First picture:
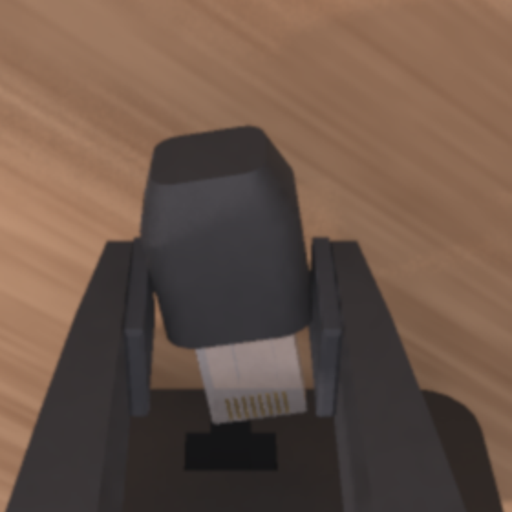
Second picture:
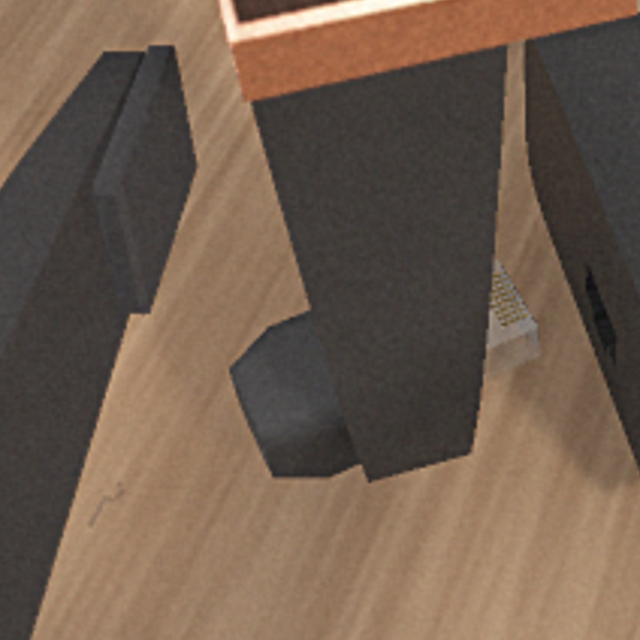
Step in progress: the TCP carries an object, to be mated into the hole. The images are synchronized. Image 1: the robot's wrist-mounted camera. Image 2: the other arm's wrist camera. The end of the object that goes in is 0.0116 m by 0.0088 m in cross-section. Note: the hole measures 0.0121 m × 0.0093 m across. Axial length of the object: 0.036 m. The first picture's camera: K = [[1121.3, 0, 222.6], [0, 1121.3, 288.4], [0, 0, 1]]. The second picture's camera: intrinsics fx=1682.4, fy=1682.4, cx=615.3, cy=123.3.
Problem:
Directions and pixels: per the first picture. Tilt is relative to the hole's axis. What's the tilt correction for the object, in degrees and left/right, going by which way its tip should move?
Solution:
9.9° left
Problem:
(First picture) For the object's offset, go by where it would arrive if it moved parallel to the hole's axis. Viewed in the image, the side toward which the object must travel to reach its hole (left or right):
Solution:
Left
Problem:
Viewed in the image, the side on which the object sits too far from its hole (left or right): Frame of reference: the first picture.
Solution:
Right
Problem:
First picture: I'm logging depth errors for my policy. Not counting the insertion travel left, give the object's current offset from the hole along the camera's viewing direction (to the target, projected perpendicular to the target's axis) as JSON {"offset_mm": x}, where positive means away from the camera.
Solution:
{"offset_mm": -1}
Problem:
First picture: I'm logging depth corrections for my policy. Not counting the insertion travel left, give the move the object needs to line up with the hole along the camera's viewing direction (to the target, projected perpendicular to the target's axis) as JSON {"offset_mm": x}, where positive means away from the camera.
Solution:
{"offset_mm": 1}
